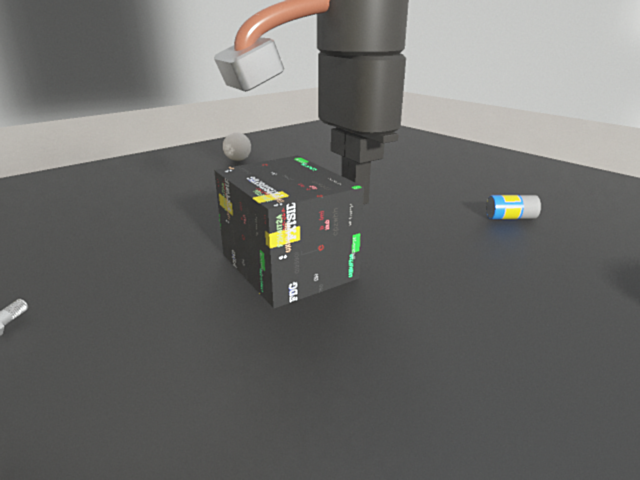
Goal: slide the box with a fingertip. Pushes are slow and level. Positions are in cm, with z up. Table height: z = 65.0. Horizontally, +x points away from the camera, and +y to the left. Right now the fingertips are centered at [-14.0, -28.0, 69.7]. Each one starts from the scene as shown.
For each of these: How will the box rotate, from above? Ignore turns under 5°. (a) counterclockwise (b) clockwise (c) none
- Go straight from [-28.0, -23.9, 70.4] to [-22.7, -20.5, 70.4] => b
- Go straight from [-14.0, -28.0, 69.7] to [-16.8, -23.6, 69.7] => c
